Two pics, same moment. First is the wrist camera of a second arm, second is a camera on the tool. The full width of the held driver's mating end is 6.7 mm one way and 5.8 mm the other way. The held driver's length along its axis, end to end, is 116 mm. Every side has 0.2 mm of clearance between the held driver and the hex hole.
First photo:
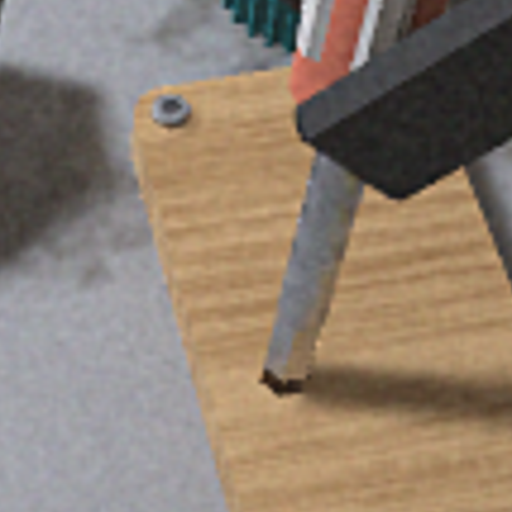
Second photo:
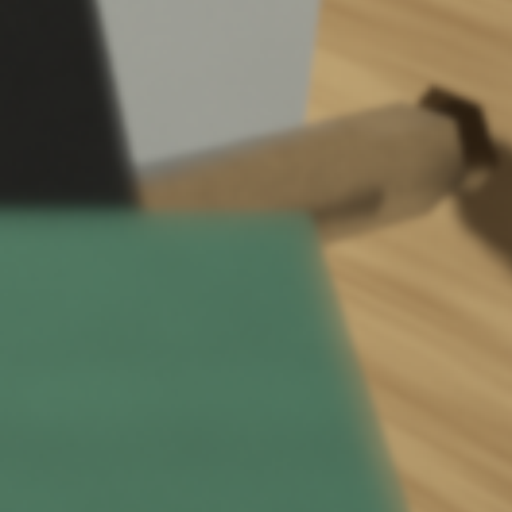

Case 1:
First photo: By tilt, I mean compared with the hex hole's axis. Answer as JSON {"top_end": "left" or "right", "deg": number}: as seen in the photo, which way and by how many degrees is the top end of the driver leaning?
{"top_end": "right", "deg": 2}
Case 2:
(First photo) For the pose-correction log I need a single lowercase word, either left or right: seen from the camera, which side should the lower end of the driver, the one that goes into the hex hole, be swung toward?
right
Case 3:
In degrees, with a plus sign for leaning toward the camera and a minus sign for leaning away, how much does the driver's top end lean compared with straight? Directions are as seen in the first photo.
-14°
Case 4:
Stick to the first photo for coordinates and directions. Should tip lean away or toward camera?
away
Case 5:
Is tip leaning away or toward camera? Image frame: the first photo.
toward
